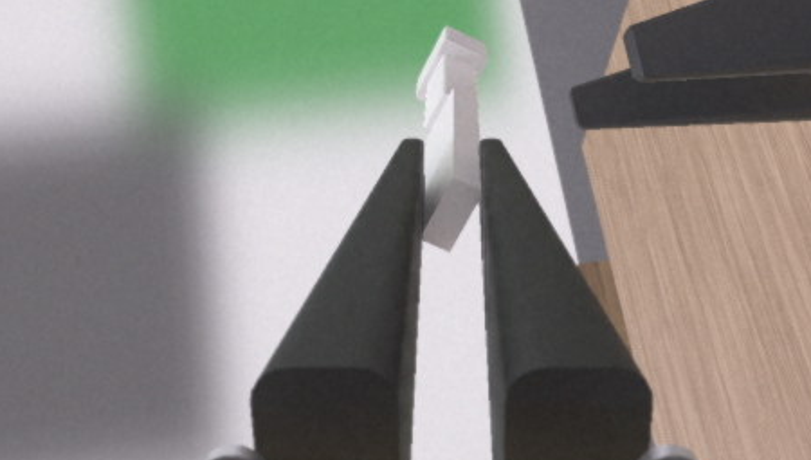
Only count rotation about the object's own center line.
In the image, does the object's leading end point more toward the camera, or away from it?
Away
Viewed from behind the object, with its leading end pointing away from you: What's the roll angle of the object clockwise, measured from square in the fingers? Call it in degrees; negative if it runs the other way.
26
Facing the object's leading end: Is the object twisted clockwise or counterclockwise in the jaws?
Counterclockwise
